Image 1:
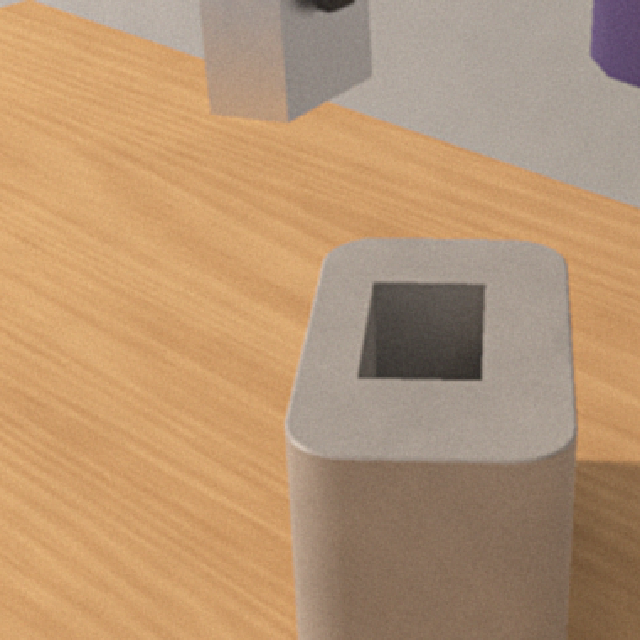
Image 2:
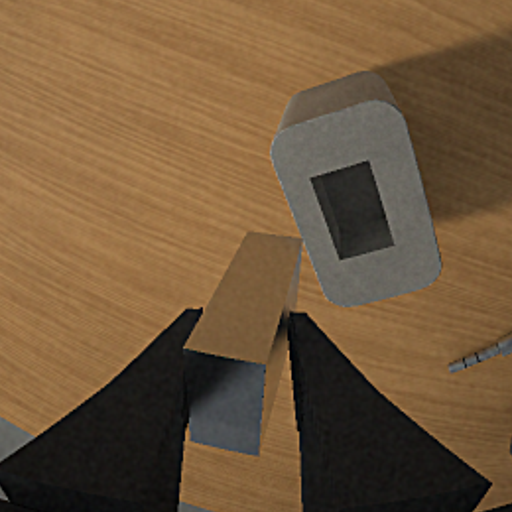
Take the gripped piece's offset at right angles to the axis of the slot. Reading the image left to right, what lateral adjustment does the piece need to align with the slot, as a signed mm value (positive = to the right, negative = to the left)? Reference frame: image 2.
+22 mm
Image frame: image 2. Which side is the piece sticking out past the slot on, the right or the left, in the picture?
left
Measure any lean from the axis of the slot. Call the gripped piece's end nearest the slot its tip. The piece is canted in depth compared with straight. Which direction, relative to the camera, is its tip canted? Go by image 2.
Away from the camera
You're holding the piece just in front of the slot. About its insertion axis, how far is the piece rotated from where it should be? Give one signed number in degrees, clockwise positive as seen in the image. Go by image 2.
+22.7°
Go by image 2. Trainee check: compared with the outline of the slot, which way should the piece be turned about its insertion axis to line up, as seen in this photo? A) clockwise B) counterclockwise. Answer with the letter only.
B
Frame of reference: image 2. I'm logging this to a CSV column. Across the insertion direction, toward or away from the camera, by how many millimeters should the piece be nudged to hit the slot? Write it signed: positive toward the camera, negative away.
1
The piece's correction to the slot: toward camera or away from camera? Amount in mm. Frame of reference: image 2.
Toward camera, 1 mm.
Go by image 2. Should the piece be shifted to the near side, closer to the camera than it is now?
Yes
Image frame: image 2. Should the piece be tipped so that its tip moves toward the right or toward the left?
Its tip should move toward the left.
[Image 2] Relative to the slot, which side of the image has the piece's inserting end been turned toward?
Right
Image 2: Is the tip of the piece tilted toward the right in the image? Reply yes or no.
yes
